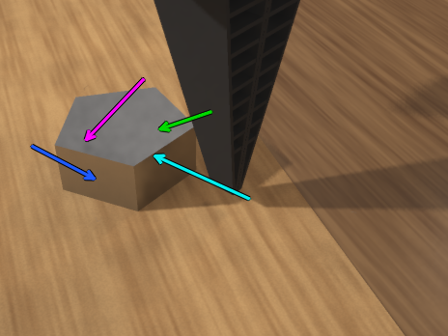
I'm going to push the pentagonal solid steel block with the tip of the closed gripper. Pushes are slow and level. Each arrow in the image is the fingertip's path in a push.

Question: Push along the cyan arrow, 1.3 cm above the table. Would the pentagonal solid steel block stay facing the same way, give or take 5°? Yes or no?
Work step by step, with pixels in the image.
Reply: The push goes from [248, 198] to [155, 156].
In the image, it goes mostly left.
The center of mass is at [125, 145].
The push's line passes through the center of mass.
Pushing left, through the center of mass, slides it with almost no turn.
Answer: Yes
